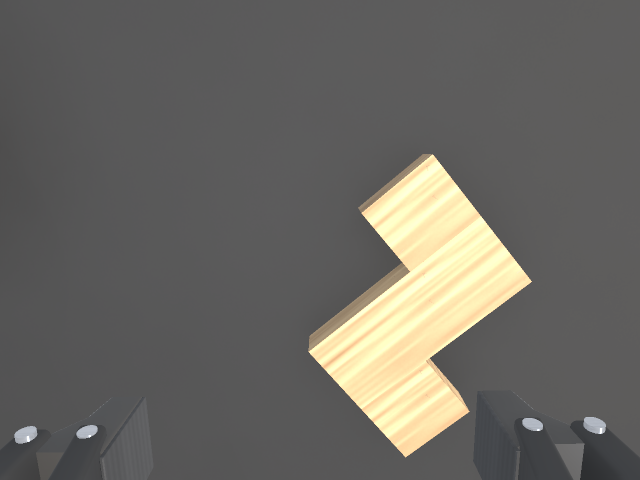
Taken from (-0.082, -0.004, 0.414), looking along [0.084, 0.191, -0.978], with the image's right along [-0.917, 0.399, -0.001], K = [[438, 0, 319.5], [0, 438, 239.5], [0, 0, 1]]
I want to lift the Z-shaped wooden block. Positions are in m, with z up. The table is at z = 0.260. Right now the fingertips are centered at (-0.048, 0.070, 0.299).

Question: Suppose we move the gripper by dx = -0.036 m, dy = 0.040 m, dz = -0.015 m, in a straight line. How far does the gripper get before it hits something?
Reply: All the way

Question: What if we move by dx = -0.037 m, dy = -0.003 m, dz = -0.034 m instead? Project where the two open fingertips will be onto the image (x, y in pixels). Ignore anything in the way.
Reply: (273, 328) and (537, 324)
